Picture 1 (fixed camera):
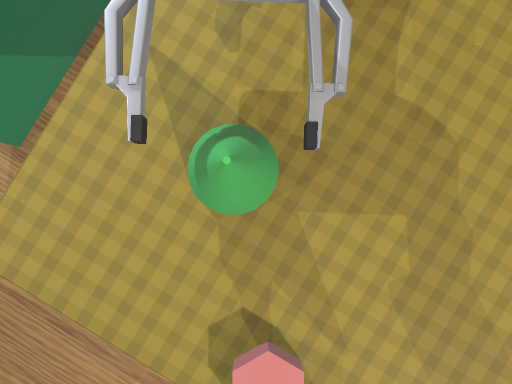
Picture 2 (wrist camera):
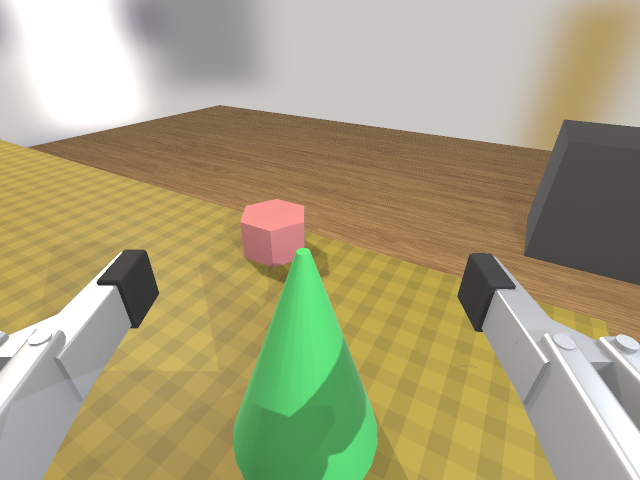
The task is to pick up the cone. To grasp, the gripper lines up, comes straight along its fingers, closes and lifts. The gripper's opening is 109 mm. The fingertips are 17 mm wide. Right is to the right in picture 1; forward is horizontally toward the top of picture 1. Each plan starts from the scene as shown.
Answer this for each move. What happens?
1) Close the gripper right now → The fingers miss it, and close on air.
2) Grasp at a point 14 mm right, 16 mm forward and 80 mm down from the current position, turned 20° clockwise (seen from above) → A finger catches its edge, and pushes it aside.
